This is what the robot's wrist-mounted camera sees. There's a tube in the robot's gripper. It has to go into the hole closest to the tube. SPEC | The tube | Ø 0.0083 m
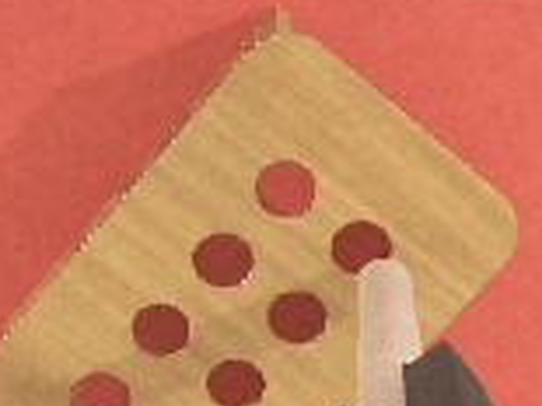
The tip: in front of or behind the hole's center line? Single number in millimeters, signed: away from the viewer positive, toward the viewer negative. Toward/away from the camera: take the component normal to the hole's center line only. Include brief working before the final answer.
Tip at (383, 282), hole at (360, 250)
Gap along the axis ≈ 3.0 mm
Pushed straight in, it lands at (381, 274)
Its miss has a component of 28.2 px away from the viewer
Scale that way ≈ 6.04 px/mm
Offset = 28.2 / 6.04 = 4.7 mm
Answer: 4.7
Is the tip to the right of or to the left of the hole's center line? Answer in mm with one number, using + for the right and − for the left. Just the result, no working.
2.4
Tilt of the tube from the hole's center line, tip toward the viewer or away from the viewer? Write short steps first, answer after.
Tip at (383, 282)
30 mm back along its center line: (391, 365)
If it were straight, that would be at (404, 375)
The difference has a component of 11.9 px toward the viewer
At about 7.11 px/mm, that's 11.9 / 7.11 = 1.7 mm
Its rear end leans asin(1.7 / 30) = 3° that way, so its tip points away from the viewer
Answer: away
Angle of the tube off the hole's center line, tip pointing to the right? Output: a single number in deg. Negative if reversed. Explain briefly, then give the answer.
Tip at (383, 282)
30 mm back along its center line: (391, 365)
If it were straight, that would be at (404, 375)
The difference has a component of 11.5 px to the left
At about 7.88 px/mm, that's 11.5 / 7.88 = 1.5 mm
Its rear end leans asin(1.5 / 30) = 3° that way, so its tip points to the right
Answer: 3
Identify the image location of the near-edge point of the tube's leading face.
(378, 259)
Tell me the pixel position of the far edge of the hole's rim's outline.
(366, 277)
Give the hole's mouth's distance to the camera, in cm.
17.8 cm
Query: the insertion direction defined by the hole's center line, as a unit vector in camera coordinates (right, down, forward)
[-0.06, -0.28, 0.96]
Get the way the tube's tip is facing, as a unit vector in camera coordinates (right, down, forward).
[0.00, -0.24, 0.97]
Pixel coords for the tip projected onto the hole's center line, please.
(361, 257)
